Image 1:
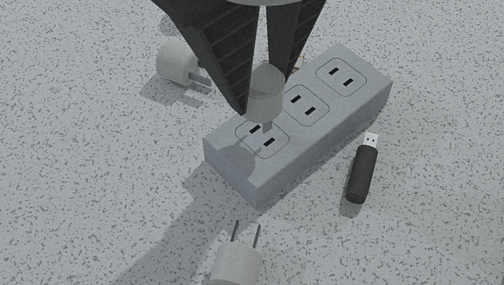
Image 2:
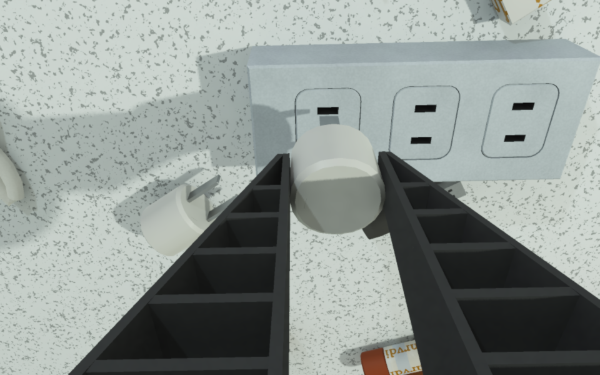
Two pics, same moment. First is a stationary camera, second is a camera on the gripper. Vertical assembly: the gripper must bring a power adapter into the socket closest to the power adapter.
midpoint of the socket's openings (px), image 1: [262, 135]
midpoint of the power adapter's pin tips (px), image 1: [259, 124]
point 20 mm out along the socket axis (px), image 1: [262, 115]
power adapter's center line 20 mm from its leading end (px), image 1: [260, 103]
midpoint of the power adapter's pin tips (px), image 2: [328, 134]
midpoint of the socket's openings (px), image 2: [327, 127]
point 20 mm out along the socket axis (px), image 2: [331, 152]
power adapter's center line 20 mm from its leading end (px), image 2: [332, 163]
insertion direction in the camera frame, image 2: [-0.01, -0.54, 0.84]
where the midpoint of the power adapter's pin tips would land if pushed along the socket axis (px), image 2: [326, 122]
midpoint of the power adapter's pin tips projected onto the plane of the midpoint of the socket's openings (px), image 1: [259, 134]
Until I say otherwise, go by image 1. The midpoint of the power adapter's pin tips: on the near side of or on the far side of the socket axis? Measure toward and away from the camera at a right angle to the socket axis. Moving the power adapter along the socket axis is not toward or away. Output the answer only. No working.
far side
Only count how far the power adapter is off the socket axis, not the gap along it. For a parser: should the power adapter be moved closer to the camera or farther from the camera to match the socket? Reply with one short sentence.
It should be moved closer to the camera.
